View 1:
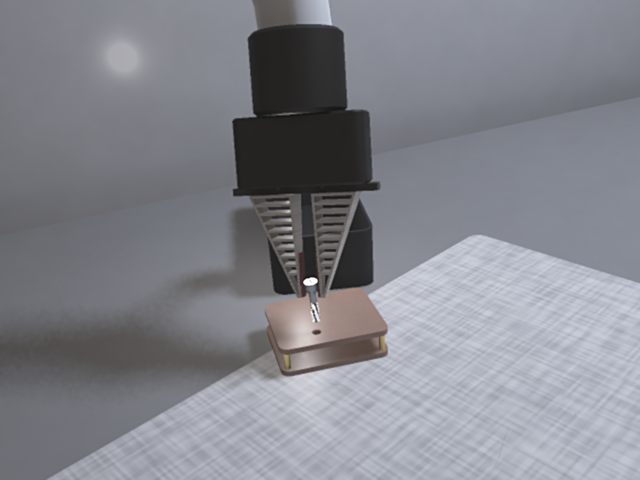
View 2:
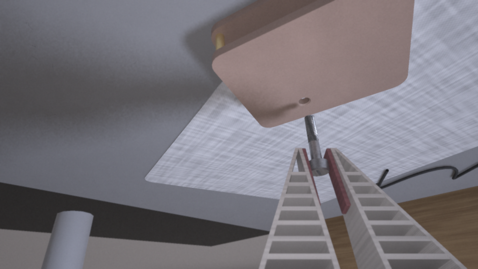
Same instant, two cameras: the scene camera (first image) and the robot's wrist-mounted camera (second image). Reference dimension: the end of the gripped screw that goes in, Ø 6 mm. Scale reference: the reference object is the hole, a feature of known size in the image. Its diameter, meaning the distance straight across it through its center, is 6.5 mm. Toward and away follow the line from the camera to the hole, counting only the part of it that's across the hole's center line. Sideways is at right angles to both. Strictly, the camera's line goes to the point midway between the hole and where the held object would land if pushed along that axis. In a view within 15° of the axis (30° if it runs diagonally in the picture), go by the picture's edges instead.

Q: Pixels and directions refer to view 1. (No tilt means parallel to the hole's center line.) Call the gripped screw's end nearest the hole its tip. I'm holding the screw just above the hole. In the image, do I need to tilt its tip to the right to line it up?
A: No
